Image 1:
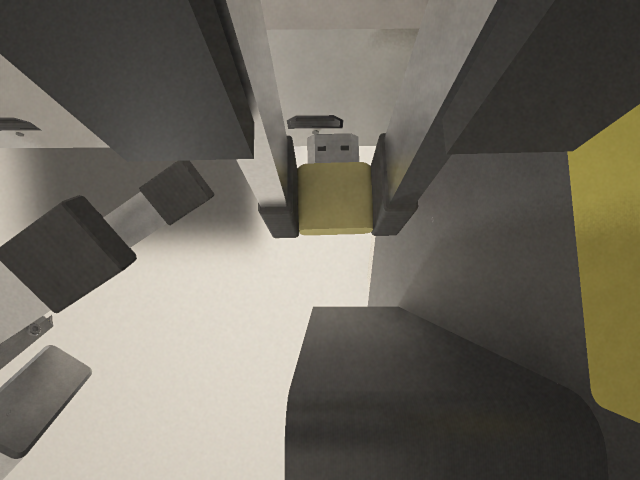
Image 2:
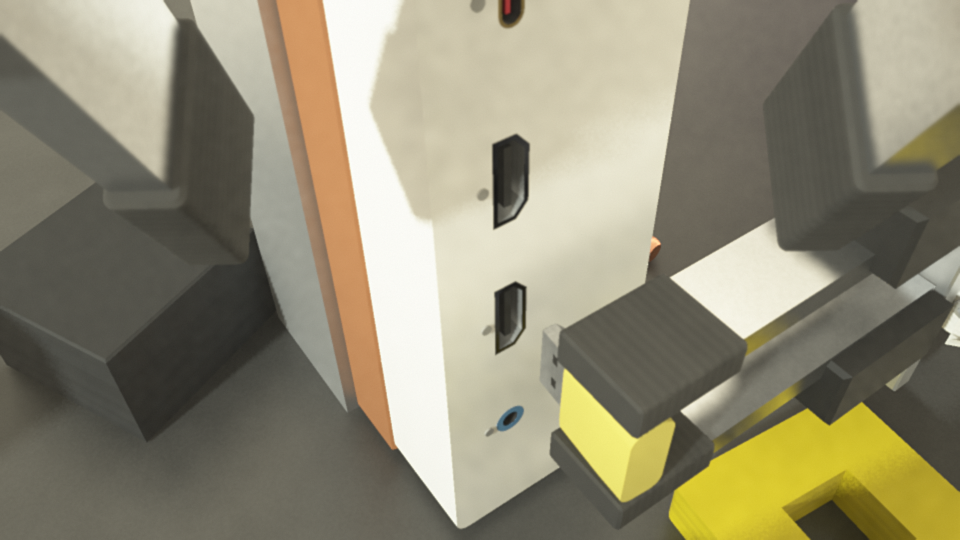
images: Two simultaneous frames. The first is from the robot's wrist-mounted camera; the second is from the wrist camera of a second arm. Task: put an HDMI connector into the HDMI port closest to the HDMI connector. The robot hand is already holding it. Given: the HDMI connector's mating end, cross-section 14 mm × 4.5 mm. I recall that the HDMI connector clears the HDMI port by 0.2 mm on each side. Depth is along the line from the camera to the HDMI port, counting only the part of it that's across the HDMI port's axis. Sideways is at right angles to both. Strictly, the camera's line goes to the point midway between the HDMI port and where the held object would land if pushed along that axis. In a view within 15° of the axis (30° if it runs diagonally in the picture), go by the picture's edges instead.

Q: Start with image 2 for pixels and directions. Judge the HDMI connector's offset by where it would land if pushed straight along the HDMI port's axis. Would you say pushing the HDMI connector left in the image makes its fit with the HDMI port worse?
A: No
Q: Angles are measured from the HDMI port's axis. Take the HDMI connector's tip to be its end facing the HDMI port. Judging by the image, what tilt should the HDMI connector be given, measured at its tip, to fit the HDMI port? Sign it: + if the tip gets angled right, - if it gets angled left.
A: -4°
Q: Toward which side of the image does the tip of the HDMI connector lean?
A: Right
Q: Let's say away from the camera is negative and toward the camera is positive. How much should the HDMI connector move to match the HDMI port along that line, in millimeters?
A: +6 mm
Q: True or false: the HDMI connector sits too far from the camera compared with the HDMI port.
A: True
